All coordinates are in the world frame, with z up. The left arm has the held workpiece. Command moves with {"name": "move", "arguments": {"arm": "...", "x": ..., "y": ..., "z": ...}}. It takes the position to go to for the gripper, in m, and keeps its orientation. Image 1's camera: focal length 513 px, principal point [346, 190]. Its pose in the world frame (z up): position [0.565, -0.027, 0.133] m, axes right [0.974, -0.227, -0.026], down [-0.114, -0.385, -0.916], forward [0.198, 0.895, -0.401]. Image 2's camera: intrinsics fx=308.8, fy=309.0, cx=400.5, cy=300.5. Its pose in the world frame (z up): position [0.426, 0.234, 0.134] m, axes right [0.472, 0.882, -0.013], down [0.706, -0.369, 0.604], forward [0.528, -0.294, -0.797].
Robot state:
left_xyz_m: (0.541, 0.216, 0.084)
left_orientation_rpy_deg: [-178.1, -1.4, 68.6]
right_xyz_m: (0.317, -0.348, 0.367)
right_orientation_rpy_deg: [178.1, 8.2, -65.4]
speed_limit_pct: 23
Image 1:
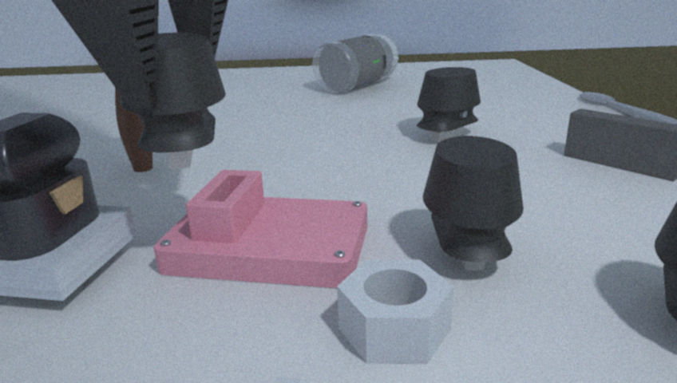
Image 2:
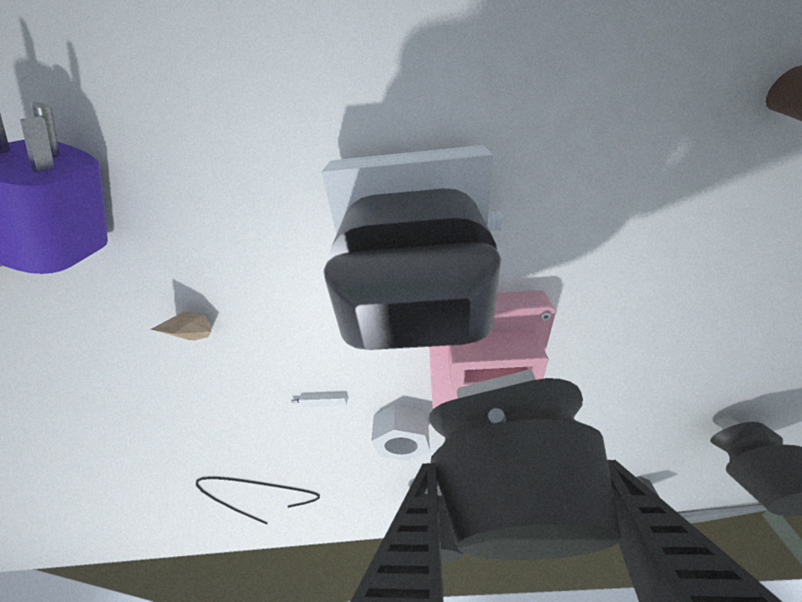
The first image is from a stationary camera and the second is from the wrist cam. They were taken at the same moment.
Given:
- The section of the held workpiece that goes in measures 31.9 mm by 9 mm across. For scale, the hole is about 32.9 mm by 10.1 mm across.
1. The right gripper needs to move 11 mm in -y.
{"name": "move", "arguments": {"arm": "right", "x": 0.317, "y": -0.359, "z": 0.367}}
